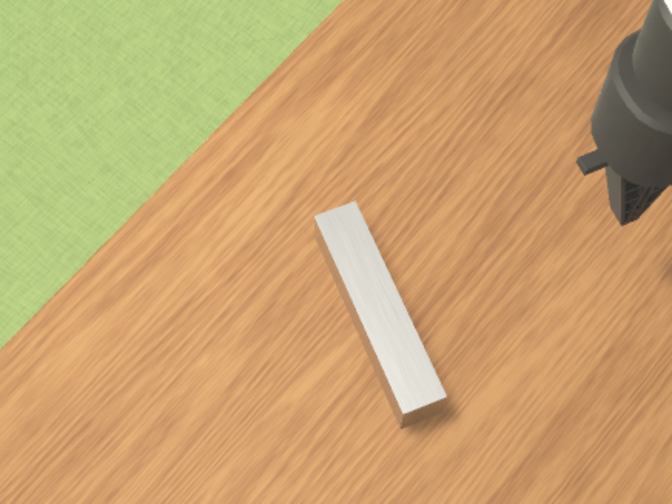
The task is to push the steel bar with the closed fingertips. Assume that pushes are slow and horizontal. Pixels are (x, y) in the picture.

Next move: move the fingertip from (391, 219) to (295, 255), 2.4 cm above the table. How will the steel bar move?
It slides, and turns counterclockwise by about 35° (seen from above).

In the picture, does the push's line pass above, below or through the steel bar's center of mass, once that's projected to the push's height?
Above it

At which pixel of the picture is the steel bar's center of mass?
(377, 313)
